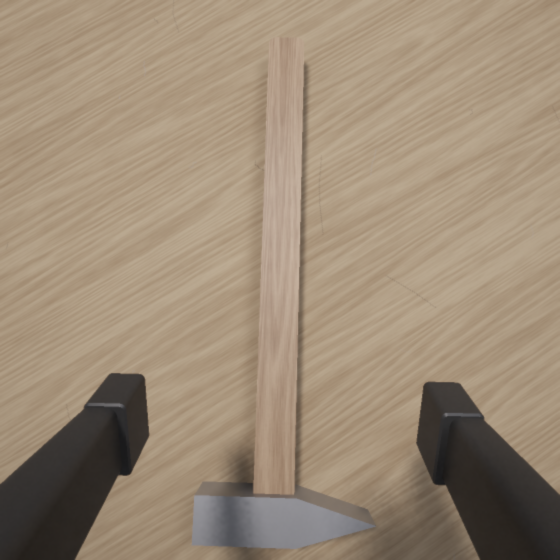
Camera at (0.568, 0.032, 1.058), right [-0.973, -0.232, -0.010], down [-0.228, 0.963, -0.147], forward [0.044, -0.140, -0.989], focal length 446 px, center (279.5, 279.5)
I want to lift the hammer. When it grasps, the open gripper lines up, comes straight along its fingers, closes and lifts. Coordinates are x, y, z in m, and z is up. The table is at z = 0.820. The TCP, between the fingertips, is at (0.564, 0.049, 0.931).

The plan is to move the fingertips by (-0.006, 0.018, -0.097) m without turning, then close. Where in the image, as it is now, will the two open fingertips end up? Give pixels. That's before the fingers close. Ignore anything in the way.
(210, 419) and (364, 423)

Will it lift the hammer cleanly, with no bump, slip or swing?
Yes.

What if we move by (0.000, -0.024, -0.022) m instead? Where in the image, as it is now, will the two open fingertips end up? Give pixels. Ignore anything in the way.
(187, 325) and (413, 331)

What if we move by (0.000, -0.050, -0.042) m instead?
(217, 261) and (412, 266)
